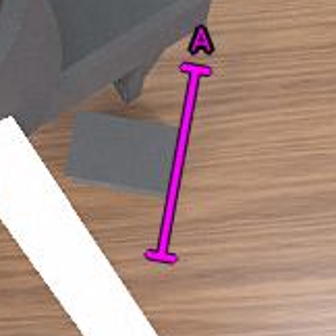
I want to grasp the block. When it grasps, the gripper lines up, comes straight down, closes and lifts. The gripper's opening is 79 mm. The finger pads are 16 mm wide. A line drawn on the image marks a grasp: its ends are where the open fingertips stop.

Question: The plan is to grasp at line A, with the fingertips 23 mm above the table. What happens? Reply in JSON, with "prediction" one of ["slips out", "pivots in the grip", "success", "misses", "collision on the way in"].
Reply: {"prediction": "success"}
